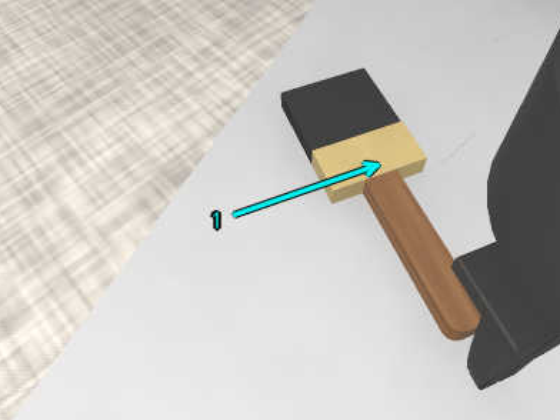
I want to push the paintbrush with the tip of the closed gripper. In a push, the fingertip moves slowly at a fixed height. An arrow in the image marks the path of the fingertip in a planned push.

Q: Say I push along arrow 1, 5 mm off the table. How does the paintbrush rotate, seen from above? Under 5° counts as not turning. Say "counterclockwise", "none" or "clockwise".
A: none
